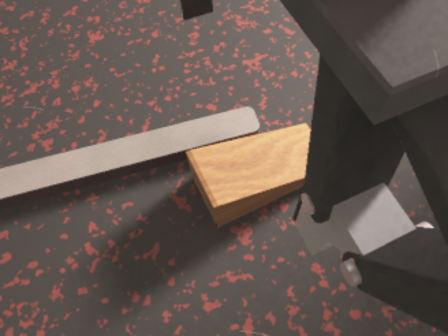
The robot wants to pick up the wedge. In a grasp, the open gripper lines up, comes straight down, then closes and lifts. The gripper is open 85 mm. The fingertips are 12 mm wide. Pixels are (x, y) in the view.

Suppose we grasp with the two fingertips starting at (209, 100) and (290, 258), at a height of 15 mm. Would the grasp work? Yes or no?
Yes
